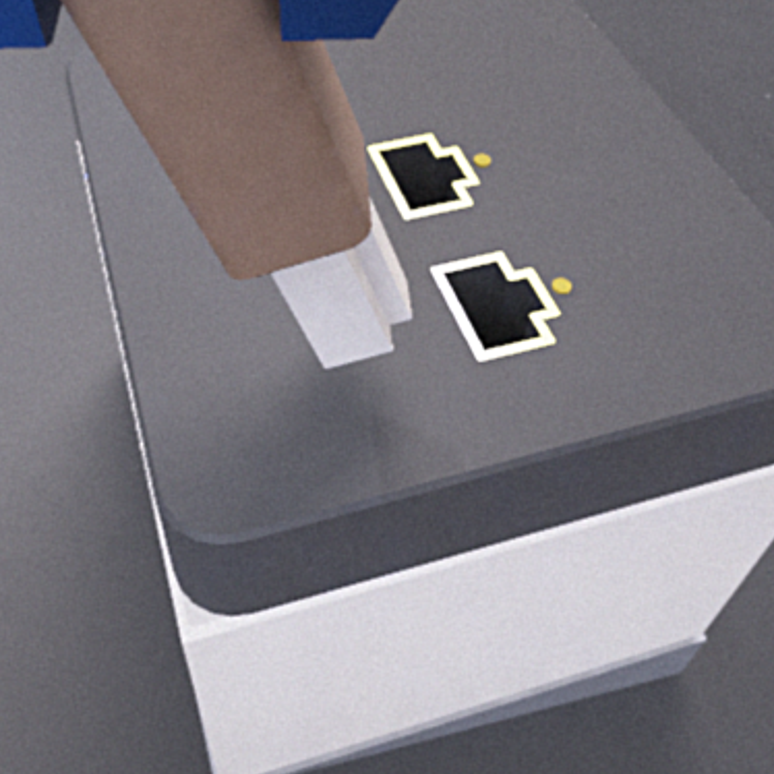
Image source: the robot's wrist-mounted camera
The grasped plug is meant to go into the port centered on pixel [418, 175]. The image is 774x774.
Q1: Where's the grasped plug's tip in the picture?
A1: [355, 316]
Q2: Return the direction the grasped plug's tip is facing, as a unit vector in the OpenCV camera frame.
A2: [0.36, 0.67, 0.65]
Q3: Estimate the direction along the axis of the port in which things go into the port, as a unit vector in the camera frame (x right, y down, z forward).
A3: [0.01, 0.67, 0.75]
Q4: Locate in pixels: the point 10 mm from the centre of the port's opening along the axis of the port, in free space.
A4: [425, 110]
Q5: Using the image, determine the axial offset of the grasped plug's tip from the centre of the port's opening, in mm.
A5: 7.8
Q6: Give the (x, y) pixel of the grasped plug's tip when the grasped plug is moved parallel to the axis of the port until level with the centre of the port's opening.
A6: [353, 365]
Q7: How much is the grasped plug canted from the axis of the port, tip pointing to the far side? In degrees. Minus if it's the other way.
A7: -1
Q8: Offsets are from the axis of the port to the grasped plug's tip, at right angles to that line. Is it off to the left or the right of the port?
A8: left
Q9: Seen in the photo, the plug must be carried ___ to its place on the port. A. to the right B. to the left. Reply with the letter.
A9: A
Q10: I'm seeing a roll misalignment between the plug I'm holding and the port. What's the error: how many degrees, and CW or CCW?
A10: 14° CW
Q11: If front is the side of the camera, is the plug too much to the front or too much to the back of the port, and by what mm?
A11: Too much to the front, 30.2 mm.
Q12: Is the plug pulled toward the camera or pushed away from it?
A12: pulled
